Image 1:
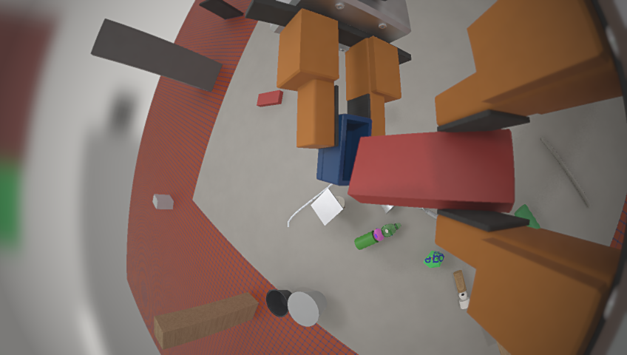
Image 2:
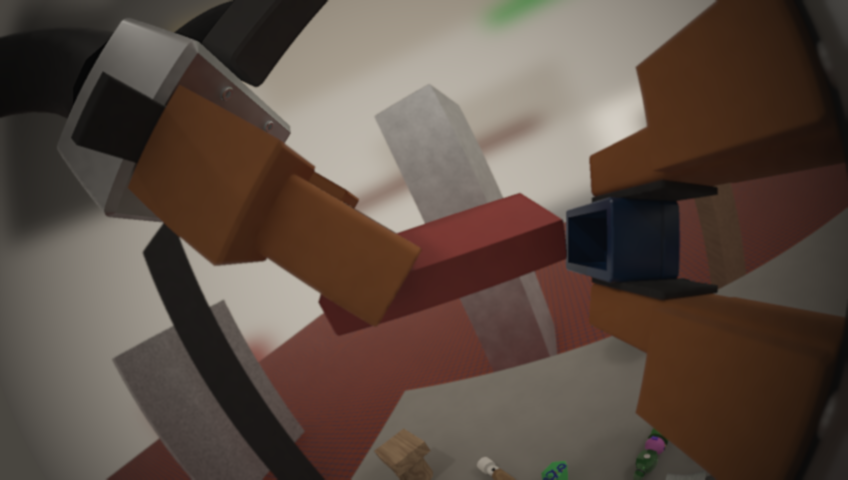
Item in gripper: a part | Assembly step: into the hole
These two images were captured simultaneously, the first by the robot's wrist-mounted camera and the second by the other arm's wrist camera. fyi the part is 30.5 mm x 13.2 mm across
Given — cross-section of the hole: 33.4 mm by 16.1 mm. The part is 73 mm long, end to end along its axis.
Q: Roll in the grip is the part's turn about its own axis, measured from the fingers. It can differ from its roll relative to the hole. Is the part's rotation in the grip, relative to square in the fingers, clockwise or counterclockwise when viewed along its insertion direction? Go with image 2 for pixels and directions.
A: Clockwise

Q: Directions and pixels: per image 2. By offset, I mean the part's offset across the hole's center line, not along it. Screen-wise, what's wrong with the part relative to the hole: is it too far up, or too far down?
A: It's too far up on the screen.

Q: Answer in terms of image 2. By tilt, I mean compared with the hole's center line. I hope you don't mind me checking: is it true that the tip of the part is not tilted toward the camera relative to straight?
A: Yes

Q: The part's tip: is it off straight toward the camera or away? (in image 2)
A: Away, by 8°.

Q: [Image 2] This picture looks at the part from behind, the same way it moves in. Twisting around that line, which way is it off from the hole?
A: Clockwise.

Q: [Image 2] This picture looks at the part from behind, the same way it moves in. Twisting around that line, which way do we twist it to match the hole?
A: Counterclockwise.

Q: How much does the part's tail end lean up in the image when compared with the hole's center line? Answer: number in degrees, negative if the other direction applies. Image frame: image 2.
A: -18

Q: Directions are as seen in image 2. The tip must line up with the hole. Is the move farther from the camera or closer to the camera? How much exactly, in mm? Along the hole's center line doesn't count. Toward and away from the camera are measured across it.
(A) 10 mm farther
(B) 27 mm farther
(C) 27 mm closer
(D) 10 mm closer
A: D

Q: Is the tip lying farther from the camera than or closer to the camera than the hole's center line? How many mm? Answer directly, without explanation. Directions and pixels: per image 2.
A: farther, 10 mm
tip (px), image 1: (359, 170)
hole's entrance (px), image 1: (356, 150)
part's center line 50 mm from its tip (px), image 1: (460, 170)
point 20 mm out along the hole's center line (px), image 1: (382, 153)
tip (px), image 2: (543, 221)
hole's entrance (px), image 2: (584, 239)
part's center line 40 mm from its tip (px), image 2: (429, 260)
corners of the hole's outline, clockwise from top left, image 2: (567, 217), (606, 208), (606, 271), (567, 262)
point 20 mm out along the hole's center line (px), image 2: (523, 239)
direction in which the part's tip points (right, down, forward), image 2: [0.95, -0.32, 0.01]
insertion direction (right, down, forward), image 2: [0.99, 0.00, -0.12]
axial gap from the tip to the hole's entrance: 11 mm
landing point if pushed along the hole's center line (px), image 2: (574, 221)
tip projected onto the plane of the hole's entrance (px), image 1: (346, 167)

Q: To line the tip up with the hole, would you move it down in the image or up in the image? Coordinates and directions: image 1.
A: up

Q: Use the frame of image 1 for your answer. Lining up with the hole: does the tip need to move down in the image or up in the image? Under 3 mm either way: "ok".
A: up

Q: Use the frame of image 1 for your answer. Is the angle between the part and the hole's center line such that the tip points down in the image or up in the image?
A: down

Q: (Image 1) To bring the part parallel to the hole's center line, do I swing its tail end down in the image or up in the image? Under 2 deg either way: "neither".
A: down
